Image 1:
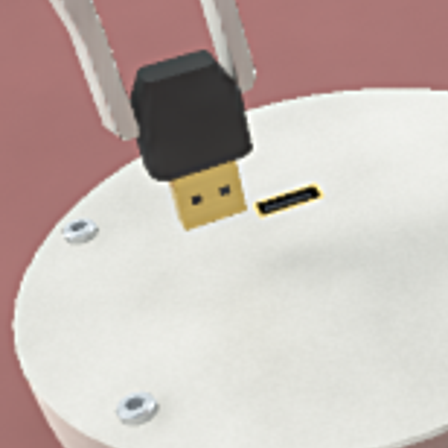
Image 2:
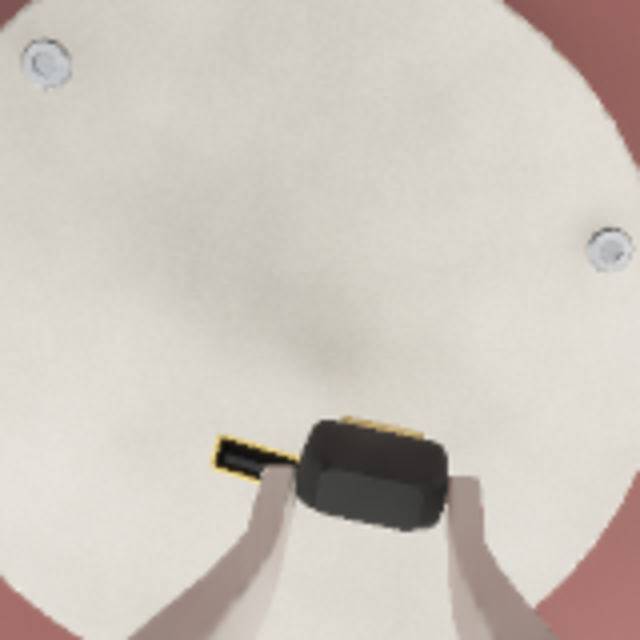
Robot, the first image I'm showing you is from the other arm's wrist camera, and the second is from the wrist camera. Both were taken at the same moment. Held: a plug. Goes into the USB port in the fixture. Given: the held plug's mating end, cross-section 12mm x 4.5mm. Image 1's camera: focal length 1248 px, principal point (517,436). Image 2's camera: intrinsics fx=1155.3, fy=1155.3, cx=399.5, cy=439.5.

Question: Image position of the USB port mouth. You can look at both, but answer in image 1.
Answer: (288,200)

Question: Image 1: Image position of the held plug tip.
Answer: (213,215)

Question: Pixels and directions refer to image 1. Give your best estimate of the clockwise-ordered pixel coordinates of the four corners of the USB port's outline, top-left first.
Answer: (255,203), (314,184), (322,196), (261,216)

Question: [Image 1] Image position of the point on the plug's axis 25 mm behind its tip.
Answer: (182,92)

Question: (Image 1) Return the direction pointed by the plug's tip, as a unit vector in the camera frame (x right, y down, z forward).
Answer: [0.03, 0.70, 0.71]

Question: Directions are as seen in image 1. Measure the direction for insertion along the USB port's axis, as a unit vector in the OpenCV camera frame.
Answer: [0.10, 0.71, 0.70]

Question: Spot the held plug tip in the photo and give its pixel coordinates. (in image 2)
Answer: (379,437)

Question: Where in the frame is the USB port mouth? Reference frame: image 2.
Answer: (256,463)

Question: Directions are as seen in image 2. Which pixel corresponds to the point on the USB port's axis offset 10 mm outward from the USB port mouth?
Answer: (249,485)

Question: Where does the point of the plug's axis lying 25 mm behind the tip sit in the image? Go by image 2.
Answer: (371,488)

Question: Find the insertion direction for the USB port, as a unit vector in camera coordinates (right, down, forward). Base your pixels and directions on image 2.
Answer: [-0.01, -0.30, 0.95]

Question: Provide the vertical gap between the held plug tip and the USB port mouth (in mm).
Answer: 9.6 mm

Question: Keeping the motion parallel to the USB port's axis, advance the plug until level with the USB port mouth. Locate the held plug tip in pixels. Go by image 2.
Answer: (380,418)

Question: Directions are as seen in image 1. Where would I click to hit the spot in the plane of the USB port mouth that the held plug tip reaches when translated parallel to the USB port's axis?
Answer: (226,258)

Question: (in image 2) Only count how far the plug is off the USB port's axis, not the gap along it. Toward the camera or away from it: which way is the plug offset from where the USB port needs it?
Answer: Toward

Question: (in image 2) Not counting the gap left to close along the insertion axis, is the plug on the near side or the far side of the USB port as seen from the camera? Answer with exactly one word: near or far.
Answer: near

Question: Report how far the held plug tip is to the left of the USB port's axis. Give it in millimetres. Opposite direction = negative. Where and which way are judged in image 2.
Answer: -17.3

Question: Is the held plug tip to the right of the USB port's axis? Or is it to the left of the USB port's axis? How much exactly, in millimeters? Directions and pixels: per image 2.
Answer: Right, 17.3 mm

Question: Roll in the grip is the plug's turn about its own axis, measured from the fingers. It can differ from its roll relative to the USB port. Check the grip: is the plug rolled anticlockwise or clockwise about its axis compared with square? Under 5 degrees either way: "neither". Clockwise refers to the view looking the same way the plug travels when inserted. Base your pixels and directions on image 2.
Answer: Clockwise

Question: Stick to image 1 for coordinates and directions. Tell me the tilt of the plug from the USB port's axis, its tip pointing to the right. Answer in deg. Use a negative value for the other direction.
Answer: -3

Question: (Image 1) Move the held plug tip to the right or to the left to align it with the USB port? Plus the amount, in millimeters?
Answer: Right, 14.4 mm

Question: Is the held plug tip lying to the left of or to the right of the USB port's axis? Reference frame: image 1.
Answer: Left
